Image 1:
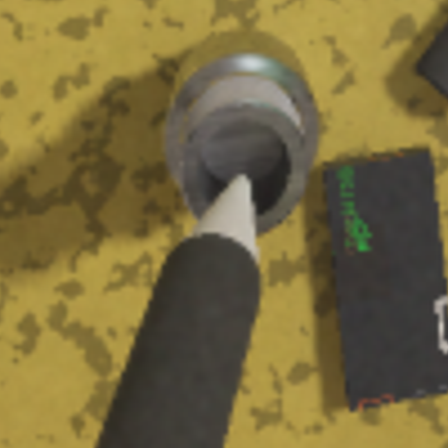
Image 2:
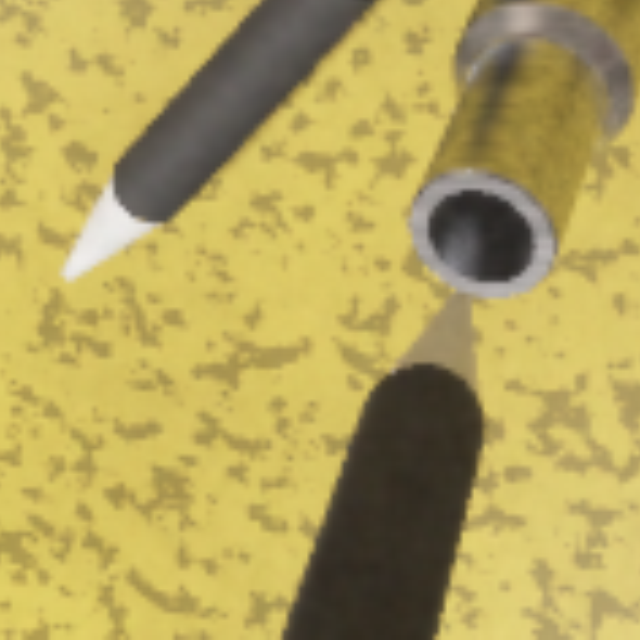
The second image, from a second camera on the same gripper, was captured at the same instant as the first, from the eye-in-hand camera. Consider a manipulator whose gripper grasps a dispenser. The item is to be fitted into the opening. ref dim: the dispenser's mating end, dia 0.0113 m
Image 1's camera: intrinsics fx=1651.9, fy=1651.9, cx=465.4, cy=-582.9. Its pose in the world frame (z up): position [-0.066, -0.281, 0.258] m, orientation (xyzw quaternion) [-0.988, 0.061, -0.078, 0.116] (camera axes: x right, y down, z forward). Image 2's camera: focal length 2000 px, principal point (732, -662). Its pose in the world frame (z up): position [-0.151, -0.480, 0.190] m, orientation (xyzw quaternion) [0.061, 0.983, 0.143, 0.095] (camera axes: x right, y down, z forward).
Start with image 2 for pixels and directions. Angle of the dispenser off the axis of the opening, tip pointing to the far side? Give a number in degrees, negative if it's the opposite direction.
18
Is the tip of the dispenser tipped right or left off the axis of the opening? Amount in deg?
Left, 3°
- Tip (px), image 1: (241, 184)
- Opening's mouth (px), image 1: (244, 169)
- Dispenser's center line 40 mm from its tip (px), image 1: (184, 367)
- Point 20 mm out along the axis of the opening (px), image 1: (245, 200)
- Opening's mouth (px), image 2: (481, 237)
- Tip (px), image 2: (460, 300)
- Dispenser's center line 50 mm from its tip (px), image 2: (369, 605)
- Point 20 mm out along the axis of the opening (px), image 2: (425, 375)
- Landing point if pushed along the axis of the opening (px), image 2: (485, 237)
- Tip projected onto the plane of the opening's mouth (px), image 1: (240, 169)
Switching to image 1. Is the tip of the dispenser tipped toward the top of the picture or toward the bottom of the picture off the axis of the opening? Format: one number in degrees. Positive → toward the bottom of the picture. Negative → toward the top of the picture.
-16
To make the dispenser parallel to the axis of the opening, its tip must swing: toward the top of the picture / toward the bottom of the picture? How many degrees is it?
Down, 16°
